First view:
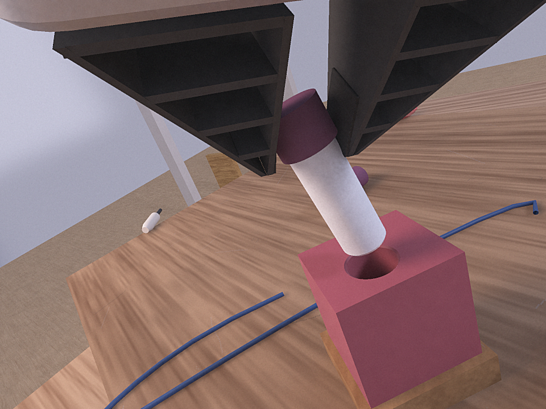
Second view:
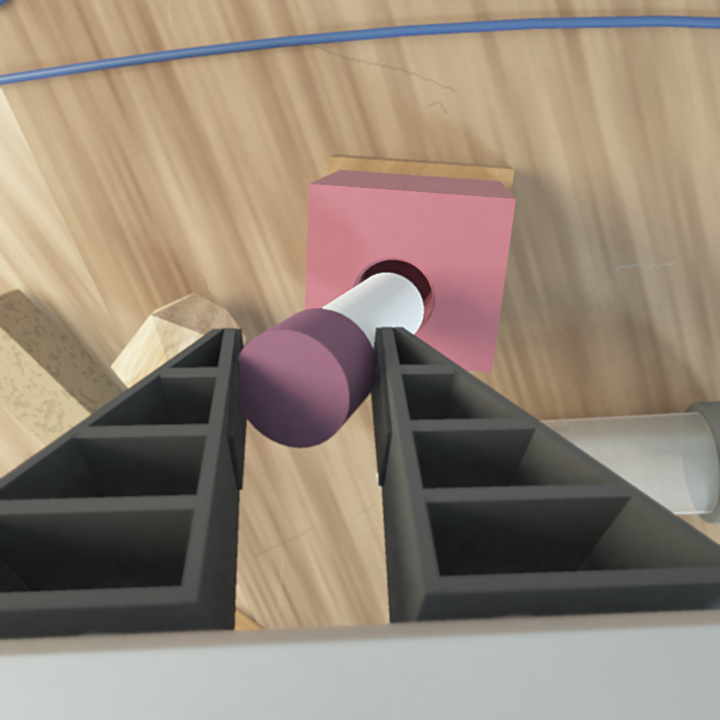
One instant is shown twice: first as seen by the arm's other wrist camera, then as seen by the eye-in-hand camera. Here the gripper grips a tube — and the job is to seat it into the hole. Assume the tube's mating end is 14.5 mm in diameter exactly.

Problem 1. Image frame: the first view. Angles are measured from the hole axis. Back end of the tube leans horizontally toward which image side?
Left

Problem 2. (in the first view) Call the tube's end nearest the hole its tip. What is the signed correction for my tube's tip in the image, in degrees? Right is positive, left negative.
-11°

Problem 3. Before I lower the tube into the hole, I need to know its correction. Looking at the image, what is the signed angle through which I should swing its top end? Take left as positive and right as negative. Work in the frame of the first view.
-11°

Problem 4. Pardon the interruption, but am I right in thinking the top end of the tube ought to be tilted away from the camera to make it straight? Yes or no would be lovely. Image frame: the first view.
Yes
